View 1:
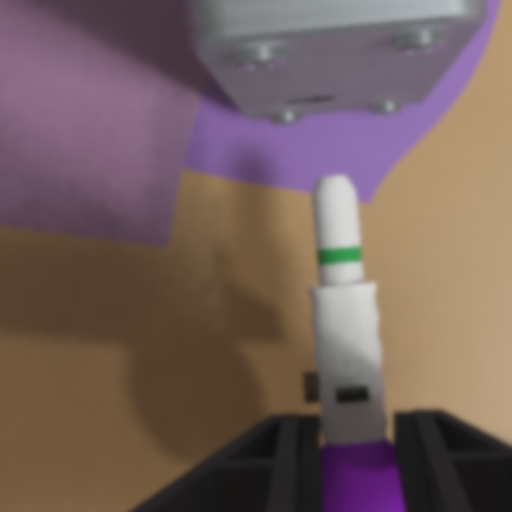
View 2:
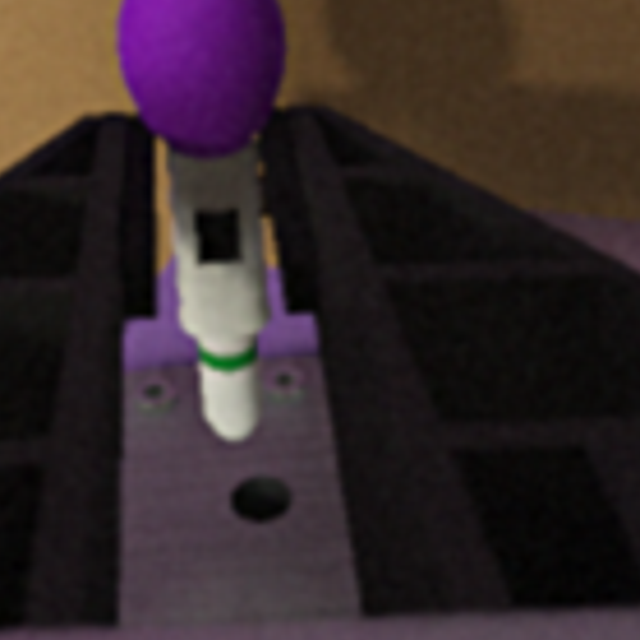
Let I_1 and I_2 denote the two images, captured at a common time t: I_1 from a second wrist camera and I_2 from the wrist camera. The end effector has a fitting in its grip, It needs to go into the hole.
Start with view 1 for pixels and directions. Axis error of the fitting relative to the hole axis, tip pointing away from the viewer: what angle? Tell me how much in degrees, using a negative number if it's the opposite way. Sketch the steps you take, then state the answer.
If it were straight, the fitting would be seen about 88° from end-on
It's seen about 86° from end-on
Its tail end leans 88 - 86 = 2° toward the viewer, so its tip points away from the viewer
So: +2
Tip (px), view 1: (332, 177)
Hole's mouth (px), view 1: (310, 100)
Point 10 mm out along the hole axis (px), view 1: (318, 184)
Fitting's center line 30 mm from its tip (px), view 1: (354, 432)
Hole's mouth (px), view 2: (261, 499)
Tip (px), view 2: (235, 425)
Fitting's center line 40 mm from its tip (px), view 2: (201, 36)
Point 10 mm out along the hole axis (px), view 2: (252, 412)
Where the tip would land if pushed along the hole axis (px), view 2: (243, 507)
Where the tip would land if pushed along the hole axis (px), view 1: (324, 98)
